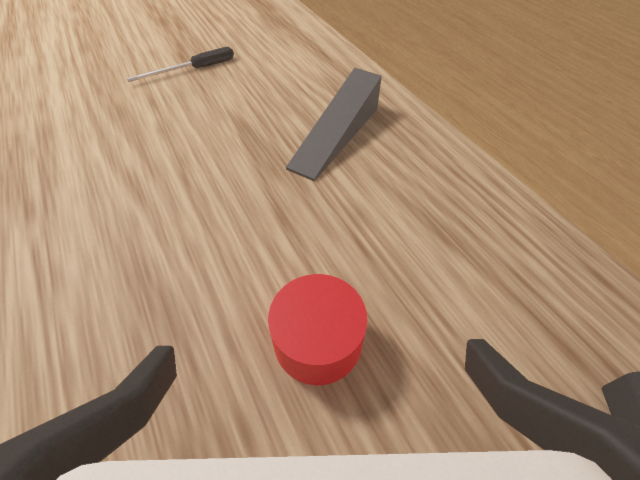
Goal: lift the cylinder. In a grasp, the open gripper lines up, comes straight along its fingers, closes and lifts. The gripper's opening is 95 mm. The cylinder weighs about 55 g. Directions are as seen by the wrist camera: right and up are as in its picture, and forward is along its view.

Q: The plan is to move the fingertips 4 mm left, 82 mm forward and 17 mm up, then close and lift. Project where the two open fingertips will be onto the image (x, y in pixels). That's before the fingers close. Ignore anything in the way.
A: (225, 281) and (400, 278)

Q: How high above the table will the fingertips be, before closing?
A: 30 mm

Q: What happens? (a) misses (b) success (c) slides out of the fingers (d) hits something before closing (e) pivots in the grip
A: c
